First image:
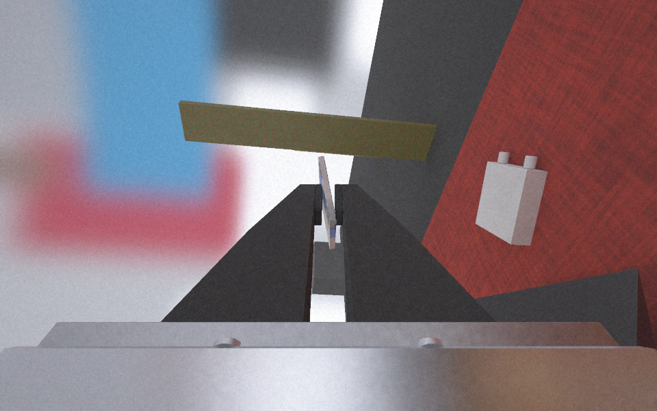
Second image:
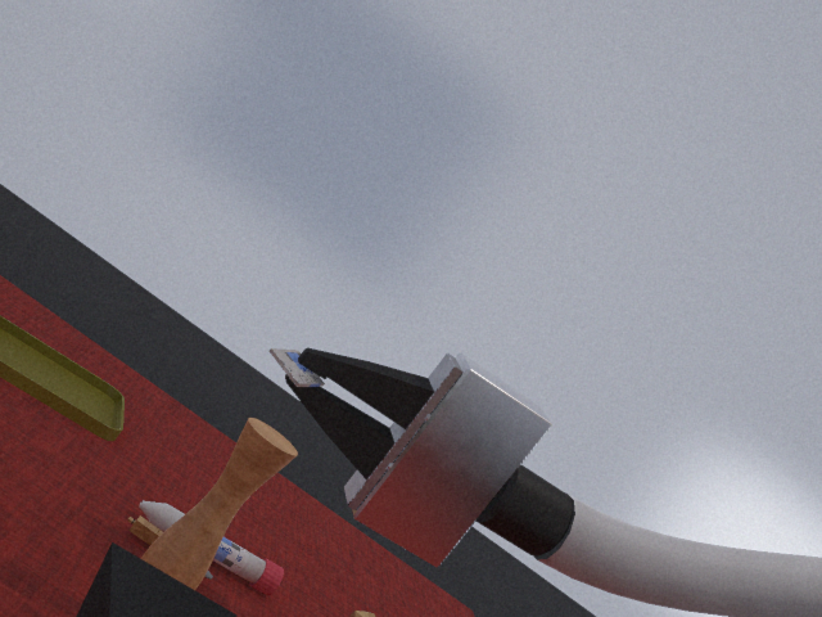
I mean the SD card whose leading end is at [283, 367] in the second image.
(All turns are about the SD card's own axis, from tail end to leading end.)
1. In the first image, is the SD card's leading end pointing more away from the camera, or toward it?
away
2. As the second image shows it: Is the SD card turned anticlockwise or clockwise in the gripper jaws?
clockwise
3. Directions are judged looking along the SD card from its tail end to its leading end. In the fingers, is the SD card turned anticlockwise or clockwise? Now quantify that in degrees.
10 deg anticlockwise
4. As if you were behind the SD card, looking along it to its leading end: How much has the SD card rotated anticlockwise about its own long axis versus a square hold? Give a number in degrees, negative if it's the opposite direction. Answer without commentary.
10
